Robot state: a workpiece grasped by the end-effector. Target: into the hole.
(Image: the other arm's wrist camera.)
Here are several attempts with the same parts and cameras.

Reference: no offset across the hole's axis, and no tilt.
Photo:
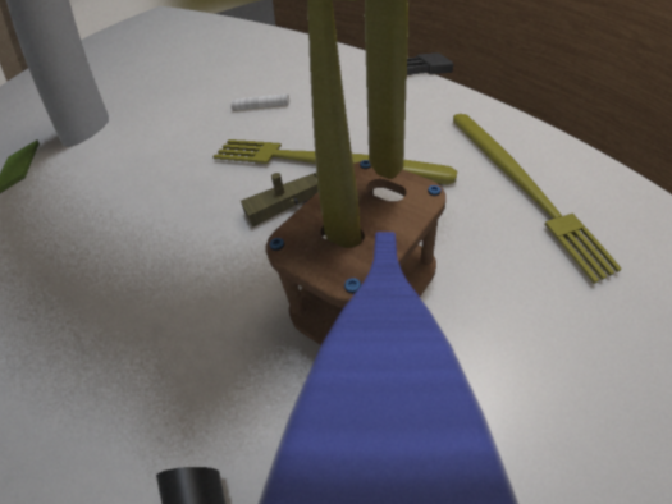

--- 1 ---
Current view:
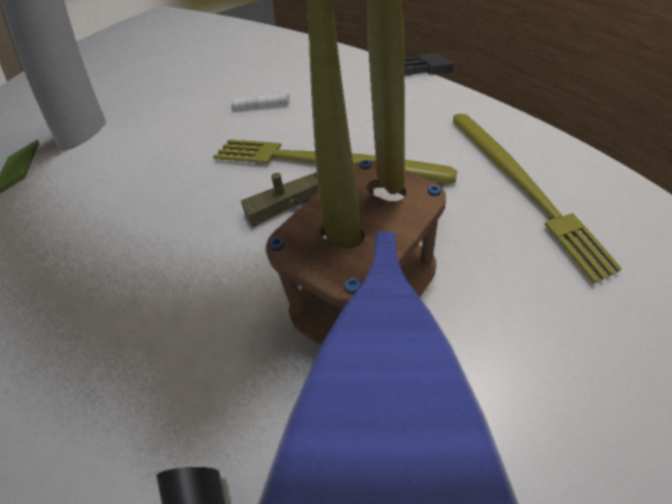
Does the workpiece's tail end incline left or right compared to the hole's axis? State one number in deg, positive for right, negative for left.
-2
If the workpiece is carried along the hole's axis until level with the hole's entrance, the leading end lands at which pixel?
[390, 190]

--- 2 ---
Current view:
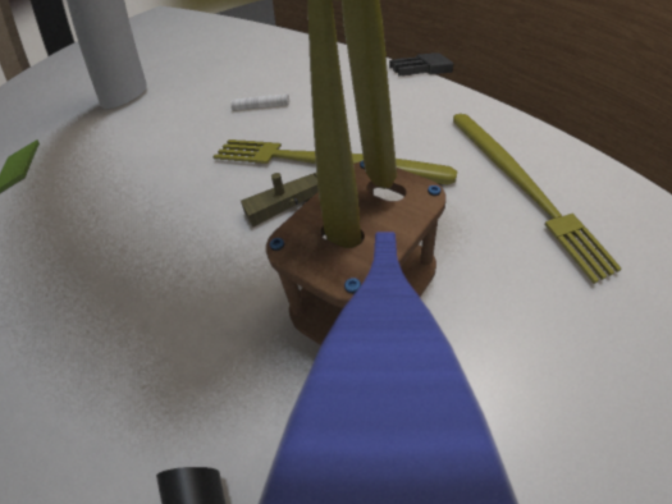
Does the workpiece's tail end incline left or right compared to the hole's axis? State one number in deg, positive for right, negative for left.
-5
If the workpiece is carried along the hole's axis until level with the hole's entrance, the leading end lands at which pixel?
[382, 197]
